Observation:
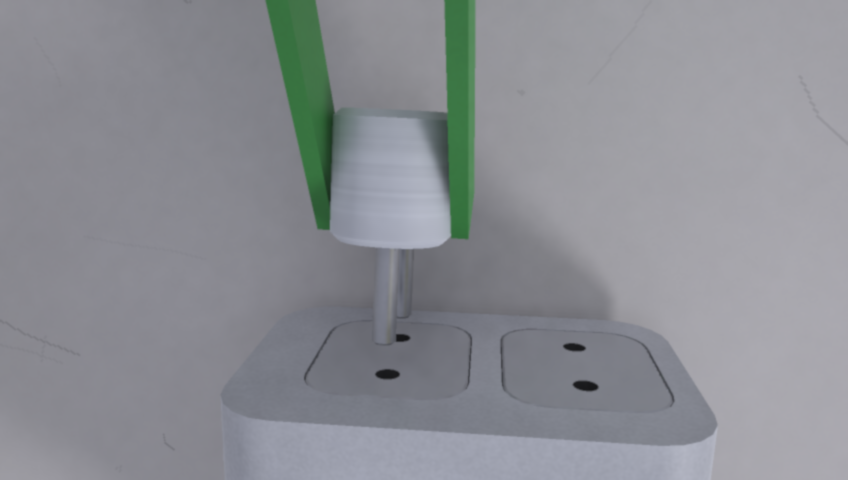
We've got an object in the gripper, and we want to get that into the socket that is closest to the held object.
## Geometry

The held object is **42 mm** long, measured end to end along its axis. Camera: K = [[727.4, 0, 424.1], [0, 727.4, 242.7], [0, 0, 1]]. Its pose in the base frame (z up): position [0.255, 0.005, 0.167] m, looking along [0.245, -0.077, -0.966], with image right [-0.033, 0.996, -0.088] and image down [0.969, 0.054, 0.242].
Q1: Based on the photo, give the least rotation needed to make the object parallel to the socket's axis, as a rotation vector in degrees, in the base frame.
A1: [0, 5, 1]

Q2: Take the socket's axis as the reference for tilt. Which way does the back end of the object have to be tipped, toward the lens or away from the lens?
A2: Toward the lens

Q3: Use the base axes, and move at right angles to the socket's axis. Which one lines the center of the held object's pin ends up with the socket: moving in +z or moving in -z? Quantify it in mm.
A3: -z, 5 mm

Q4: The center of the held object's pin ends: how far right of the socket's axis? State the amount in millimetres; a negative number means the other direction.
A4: 0

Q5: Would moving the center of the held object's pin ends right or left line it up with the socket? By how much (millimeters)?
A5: 0 mm

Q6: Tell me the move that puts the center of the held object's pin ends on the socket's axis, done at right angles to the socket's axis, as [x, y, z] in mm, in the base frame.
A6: [0.0, -0.4, -5.5]

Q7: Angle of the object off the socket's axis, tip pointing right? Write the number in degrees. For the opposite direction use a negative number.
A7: -2

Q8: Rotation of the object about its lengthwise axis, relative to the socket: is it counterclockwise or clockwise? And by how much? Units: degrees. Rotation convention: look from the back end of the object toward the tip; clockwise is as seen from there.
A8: clockwise, 3°

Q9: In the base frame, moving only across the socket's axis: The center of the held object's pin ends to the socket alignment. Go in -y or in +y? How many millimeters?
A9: 0 mm

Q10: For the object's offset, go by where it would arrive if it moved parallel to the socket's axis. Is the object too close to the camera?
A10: Yes.

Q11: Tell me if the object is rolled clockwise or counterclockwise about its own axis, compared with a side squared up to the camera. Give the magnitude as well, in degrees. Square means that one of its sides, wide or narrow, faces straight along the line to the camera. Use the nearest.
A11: clockwise, 9°

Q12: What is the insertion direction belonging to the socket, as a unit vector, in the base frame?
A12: [1.00, 0.01, 0.00]

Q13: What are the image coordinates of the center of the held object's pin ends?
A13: x=392, y=328

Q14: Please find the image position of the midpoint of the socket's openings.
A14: x=394, y=354

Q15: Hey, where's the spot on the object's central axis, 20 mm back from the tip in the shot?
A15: x=396, y=227

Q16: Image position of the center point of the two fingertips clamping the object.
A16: x=397, y=213

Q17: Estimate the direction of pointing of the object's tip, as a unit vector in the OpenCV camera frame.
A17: [-0.05, 0.99, 0.16]

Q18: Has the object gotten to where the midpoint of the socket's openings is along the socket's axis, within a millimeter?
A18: no

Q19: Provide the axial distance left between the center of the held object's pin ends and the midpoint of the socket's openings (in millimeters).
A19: 8 mm

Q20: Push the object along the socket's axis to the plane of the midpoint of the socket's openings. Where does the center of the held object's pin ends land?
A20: x=392, y=365

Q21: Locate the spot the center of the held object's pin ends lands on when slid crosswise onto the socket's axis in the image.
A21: x=394, y=319

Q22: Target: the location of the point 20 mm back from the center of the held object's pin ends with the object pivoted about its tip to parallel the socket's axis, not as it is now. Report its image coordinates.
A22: x=394, y=228
